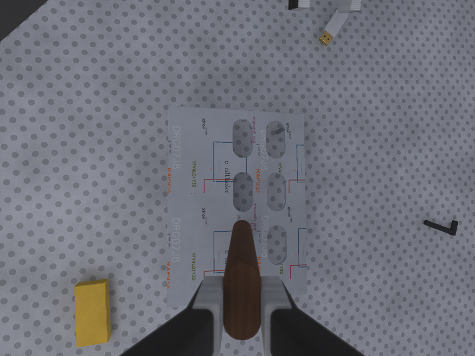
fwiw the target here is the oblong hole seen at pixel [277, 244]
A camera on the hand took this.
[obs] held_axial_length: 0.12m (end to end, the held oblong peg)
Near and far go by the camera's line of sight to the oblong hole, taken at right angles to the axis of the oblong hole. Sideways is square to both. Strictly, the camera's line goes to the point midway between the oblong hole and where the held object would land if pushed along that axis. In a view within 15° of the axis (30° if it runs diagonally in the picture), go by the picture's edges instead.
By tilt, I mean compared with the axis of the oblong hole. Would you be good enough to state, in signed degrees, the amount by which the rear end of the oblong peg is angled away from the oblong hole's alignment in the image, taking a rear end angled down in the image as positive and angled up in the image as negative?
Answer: +9.2°
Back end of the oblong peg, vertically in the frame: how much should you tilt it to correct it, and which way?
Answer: 9.2°, up
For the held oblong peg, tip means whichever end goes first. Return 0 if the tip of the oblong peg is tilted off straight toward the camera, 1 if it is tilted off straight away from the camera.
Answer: 1
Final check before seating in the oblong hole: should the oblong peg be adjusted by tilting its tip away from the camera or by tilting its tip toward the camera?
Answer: It should be adjusted by tilting its tip 9.7° toward the camera.
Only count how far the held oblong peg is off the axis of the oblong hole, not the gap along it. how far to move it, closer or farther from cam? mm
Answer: farther, 35.6 mm
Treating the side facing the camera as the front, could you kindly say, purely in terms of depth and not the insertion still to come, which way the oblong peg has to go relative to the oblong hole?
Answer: Toward the back
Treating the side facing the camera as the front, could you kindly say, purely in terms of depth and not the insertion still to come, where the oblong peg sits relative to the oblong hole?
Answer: In front of it
